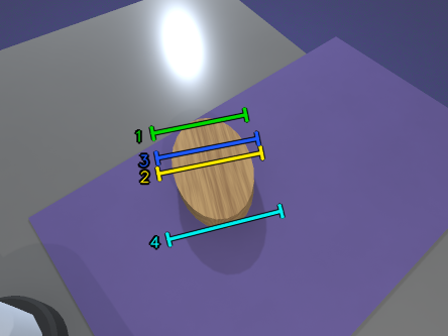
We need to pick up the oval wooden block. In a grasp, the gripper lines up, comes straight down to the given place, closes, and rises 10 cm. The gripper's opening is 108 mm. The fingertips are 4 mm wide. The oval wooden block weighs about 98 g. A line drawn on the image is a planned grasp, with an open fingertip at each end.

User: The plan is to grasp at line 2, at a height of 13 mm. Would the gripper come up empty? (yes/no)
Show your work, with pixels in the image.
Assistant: Open fingertips: (158, 173) and (261, 152)
Way in: clear.
The fingers overlap it by 8 mm from their tips.
Width at the pads: 78 mm
Once gripped, the pads press on it about 5° from head-on.
Weight: about 98 g
Center of mass: (213, 169), 7 mm horizontally from the middle of where it's gripped
The pads can hold that.
Answer: no
